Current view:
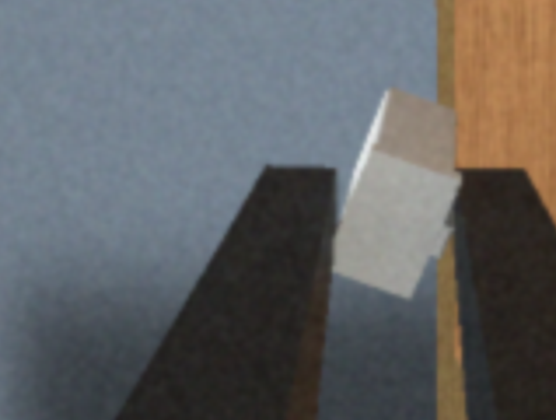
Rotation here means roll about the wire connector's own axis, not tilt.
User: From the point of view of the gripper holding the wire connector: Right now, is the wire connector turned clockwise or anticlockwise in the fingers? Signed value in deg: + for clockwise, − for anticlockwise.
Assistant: 19.8
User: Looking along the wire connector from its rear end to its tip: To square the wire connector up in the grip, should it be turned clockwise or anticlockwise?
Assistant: anticlockwise
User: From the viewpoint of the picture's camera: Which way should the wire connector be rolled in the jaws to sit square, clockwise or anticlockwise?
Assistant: anticlockwise
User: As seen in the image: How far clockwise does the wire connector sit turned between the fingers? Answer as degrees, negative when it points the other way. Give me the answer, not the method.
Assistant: 19.8
